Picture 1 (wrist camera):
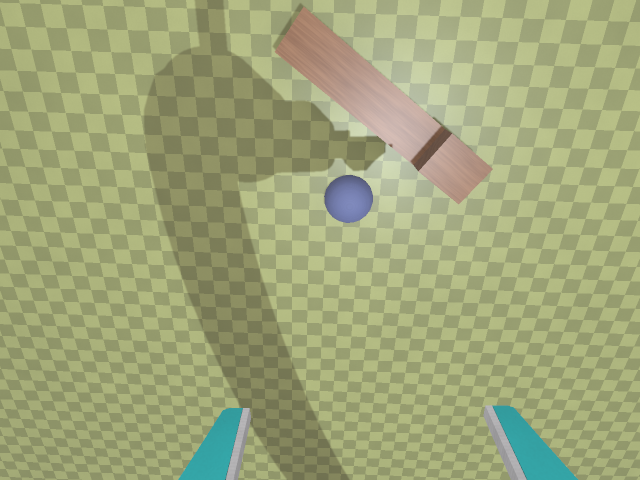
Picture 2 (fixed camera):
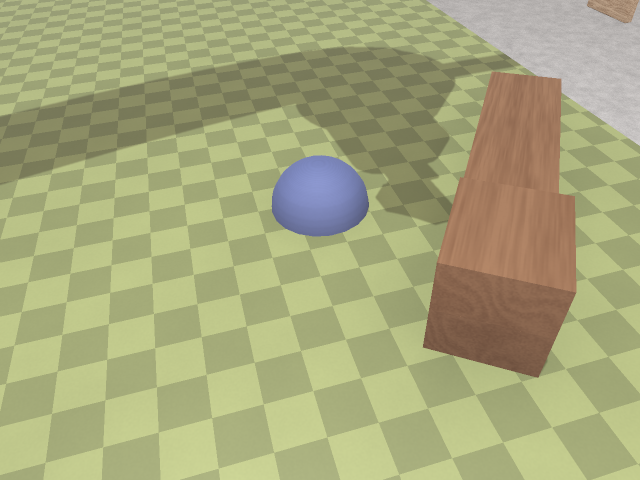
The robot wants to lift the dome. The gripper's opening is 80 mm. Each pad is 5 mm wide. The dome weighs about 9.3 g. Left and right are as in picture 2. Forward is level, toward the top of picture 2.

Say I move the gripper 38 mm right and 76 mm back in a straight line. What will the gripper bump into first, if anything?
Nothing
